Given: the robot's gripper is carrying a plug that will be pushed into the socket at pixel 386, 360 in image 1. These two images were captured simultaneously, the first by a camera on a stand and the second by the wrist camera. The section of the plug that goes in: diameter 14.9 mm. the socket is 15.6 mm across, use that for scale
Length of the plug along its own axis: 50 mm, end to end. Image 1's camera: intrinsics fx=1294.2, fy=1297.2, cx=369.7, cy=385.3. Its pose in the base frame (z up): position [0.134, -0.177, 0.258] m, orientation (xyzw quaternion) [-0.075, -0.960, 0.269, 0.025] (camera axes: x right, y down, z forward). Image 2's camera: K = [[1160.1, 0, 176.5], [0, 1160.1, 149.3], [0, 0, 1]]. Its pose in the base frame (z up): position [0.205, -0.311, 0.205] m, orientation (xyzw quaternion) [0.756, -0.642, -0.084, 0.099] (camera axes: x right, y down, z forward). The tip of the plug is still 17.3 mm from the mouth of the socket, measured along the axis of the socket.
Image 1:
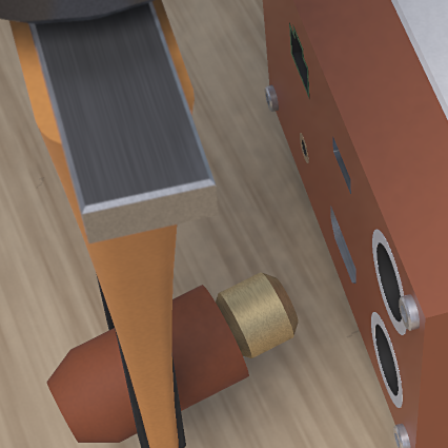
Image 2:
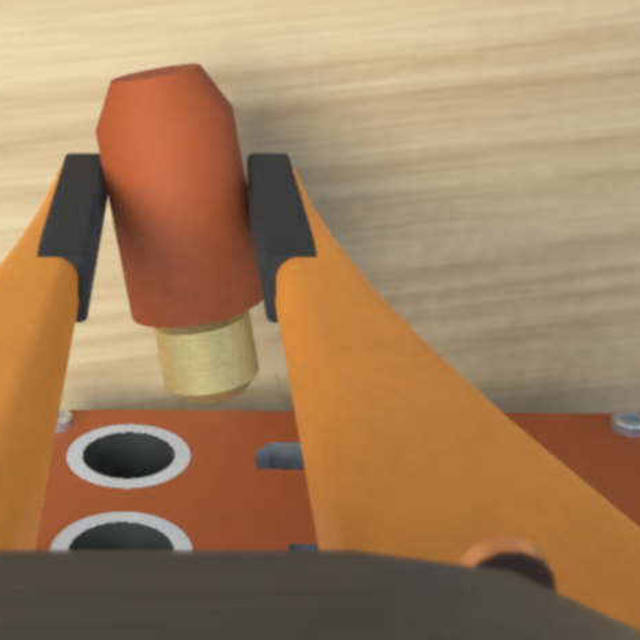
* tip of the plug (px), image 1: (286, 300)
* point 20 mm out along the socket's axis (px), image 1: (294, 384)
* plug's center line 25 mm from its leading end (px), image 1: (176, 355)
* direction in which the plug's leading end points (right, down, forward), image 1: [0.87, -0.45, 0.18]
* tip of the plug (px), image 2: (214, 389)
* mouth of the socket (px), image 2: (128, 454)
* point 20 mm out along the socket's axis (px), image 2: (128, 344)
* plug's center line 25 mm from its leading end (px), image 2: (185, 234)
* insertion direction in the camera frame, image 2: [-0.01, 0.97, 0.26]
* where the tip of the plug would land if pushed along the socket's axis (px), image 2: (212, 488)
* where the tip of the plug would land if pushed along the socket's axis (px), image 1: (366, 279)

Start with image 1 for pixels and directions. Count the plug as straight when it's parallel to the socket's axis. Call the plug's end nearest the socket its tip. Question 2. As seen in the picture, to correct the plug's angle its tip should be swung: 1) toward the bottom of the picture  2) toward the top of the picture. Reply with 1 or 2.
1

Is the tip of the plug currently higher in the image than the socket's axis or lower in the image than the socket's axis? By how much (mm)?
17.2 mm higher

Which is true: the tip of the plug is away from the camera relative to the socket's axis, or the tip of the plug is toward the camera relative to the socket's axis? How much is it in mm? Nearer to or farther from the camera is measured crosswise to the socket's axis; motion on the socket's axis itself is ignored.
1.3 mm toward

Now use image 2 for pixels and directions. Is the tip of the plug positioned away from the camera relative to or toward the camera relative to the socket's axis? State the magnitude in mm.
10.4 mm toward

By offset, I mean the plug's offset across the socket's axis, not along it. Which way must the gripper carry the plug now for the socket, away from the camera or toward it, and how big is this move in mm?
Away from the camera, 10.4 mm.
